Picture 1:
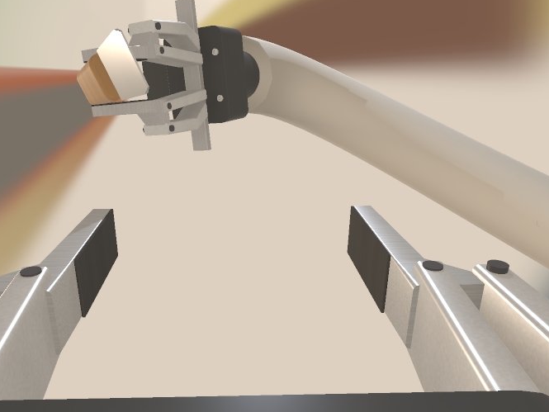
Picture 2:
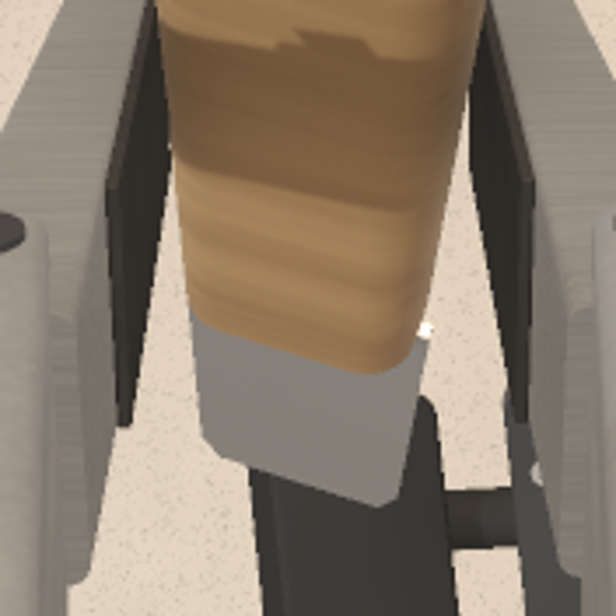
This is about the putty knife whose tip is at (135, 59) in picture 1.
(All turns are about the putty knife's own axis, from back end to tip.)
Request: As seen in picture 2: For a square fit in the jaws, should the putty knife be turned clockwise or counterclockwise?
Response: counterclockwise
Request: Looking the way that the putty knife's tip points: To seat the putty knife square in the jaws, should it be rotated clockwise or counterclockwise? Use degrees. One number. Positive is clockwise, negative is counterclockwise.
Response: -19
